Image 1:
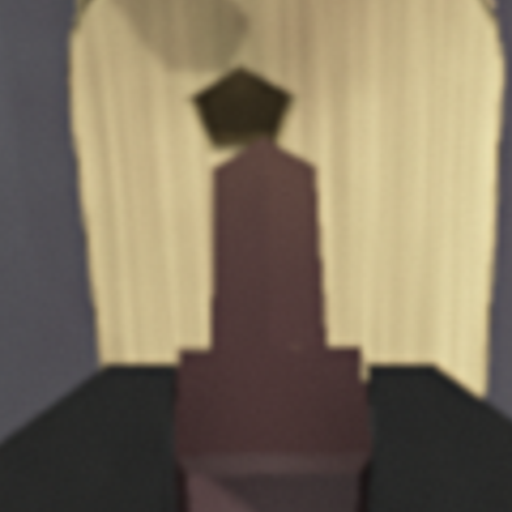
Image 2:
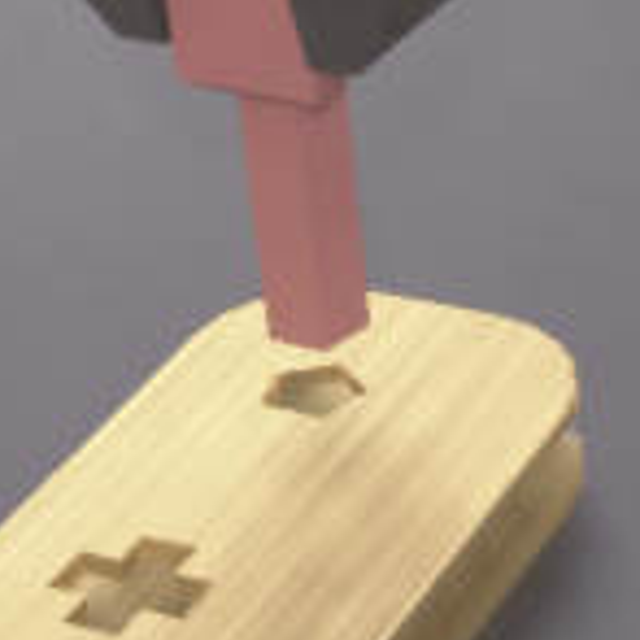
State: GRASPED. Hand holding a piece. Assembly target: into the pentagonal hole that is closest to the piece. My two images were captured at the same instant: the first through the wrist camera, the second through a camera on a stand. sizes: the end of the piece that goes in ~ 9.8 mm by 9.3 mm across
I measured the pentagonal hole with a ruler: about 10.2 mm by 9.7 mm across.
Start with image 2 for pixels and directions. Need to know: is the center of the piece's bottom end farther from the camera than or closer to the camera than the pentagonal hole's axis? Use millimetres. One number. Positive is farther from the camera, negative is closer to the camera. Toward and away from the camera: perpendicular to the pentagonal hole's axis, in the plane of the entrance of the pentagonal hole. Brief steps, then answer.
Image 2: leading end at x=318, y=323, pentagonal hole at x=314, y=386
Image 1: leading end at x=264, y=180, pentagonal hole at x=242, y=114
Let g be the gap along the axis, d the offset away from image 2's camera, and s the offset to the right in image 2
s ≈ 1.0 mm
In image 2 it looks 5.9 mm out along the axis: 0.85 g + 0.53 d = 5.9
In image 1 it looks 6.1 mm out along the axis: 0.6 g - 0.66 d - 0.45 s = 6.1
Solving: g = 8.4 mm, d = -2.3 mm
=> -2.3
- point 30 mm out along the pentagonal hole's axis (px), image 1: x=239, y=330
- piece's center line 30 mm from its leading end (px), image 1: x=270, y=423
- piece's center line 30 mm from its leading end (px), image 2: x=285, y=42
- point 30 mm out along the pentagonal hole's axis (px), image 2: x=283, y=111
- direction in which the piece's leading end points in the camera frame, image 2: [0.07, 0.81, 0.58]
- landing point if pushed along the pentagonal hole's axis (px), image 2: x=326, y=397
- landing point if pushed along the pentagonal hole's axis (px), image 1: x=264, y=125
